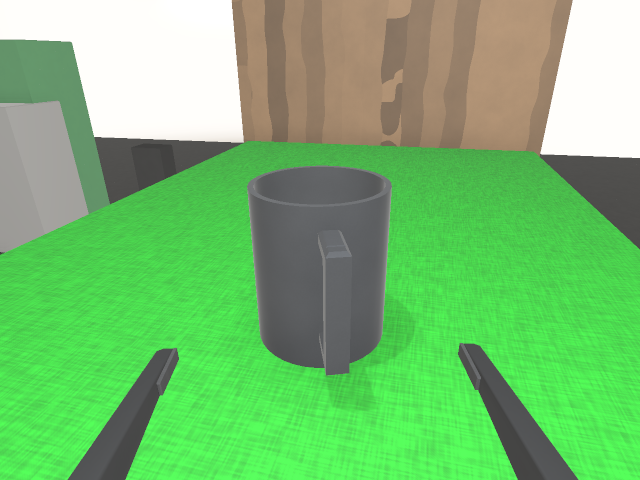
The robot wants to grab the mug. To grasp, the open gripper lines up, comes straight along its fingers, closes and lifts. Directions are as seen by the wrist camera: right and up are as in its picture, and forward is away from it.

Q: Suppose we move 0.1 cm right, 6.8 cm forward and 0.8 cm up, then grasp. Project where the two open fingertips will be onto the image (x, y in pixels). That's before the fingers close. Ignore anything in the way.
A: (224, 304) and (417, 301)

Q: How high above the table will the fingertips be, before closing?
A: 4.5 cm

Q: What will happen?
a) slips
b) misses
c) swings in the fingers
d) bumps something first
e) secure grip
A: e
